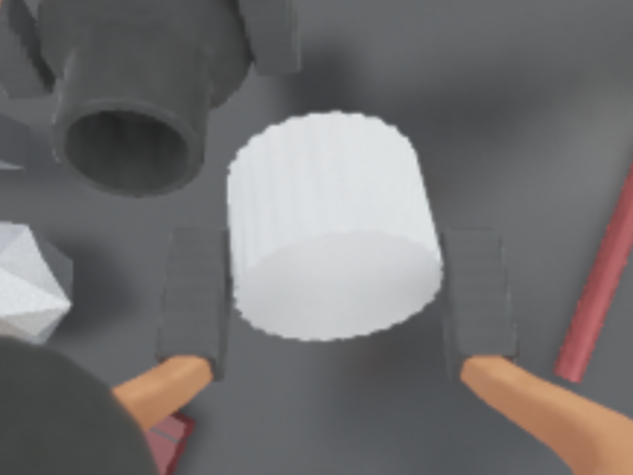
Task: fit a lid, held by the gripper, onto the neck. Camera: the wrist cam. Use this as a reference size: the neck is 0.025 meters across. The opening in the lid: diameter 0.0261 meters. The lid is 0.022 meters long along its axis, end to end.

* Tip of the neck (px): [127, 153]
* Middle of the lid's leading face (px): [322, 178]
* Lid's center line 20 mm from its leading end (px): [338, 282]
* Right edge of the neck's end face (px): [201, 159]
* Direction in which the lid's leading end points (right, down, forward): [-0.12, -0.79, 0.60]
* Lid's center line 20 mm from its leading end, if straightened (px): [325, 282]
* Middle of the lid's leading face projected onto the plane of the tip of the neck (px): [322, 159]
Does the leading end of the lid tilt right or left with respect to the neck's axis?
Left
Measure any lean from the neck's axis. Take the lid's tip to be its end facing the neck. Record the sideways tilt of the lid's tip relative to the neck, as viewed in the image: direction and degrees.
Left, 5.7°
